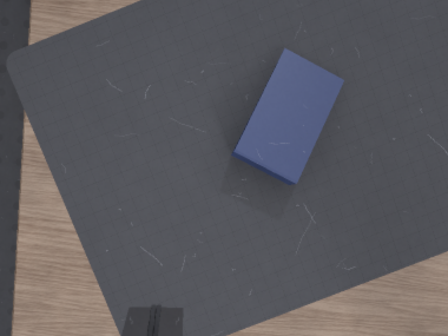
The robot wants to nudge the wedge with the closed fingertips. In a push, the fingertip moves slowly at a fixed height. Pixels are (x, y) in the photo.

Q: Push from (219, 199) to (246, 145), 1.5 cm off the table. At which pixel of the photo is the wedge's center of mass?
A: (282, 130)

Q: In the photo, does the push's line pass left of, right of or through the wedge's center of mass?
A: Left of it

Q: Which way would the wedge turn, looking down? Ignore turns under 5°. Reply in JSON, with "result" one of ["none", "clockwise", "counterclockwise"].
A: {"result": "clockwise"}
